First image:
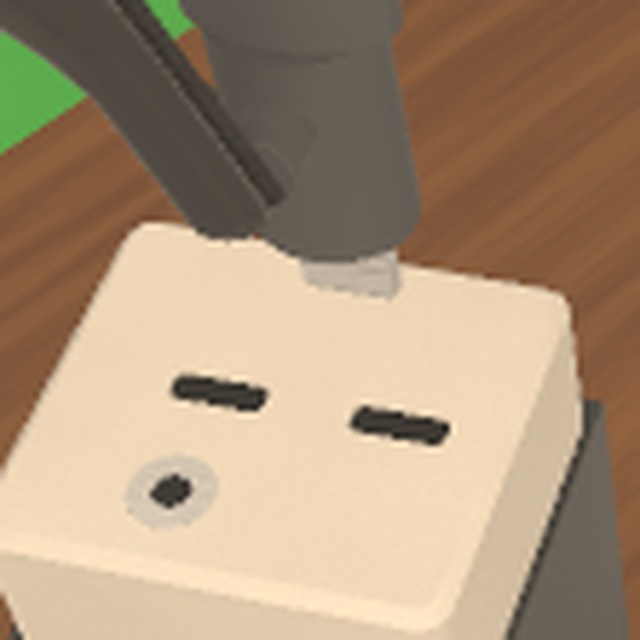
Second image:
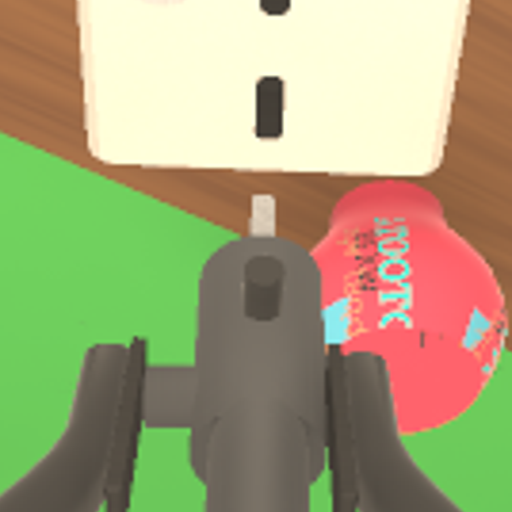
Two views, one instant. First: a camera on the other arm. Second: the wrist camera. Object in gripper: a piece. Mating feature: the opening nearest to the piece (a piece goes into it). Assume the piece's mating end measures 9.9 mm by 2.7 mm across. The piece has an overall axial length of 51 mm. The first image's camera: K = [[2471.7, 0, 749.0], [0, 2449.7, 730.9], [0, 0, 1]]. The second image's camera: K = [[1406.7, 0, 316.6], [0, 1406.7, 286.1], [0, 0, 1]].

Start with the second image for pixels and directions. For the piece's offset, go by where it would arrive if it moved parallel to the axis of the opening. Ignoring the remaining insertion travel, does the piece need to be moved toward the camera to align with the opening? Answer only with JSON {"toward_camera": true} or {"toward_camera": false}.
{"toward_camera": false}

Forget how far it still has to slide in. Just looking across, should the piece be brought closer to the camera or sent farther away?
farther away
